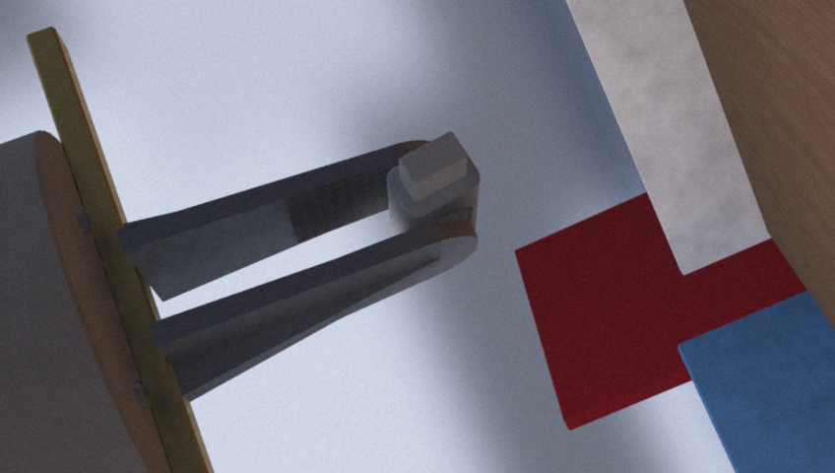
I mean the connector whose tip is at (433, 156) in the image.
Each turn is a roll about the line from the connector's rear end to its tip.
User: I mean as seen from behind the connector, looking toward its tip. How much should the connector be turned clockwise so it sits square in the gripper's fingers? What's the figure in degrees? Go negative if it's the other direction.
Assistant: -8
